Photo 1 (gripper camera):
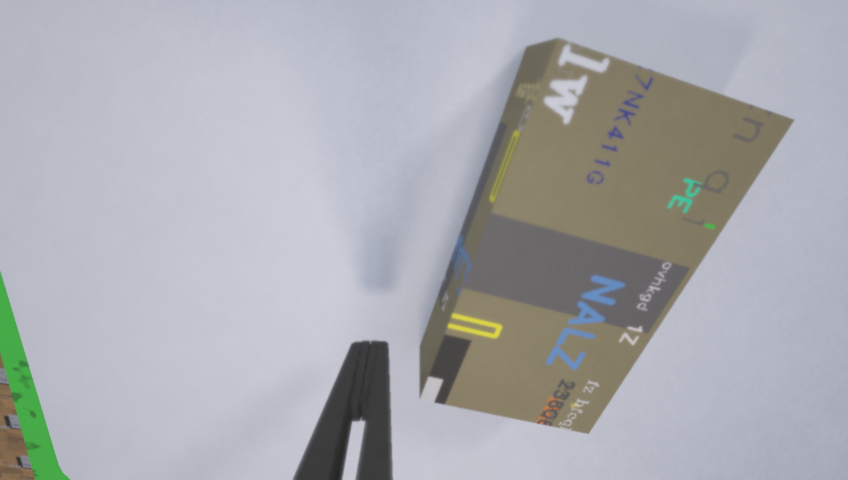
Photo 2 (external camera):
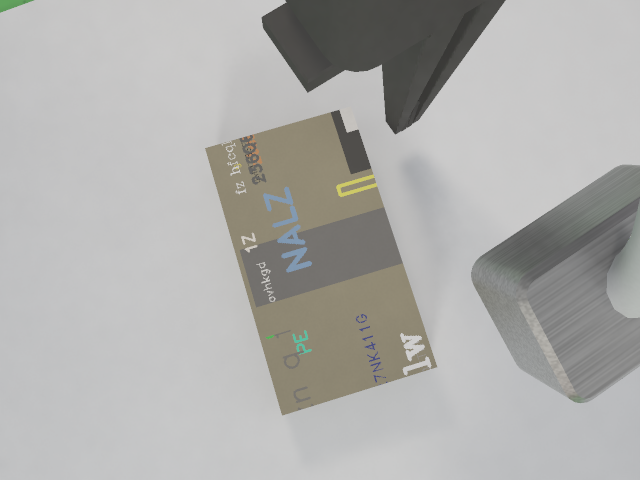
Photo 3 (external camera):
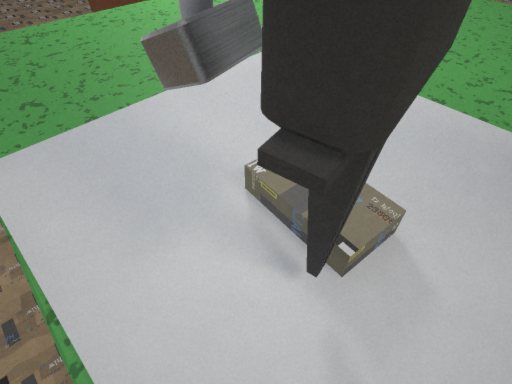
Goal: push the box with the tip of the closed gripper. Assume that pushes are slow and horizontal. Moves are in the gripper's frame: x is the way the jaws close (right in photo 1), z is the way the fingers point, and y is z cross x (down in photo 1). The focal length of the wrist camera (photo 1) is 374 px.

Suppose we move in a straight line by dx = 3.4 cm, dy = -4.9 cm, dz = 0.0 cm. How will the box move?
It slides, and turns clockwise by about 10° (seen from above).

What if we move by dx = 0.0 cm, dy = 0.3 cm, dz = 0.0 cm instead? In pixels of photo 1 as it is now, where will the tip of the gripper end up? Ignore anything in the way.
[371, 355]

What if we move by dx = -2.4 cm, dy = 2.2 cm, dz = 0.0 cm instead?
[297, 405]

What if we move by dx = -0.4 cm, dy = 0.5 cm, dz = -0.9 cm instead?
[353, 387]

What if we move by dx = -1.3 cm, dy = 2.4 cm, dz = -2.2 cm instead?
[314, 479]
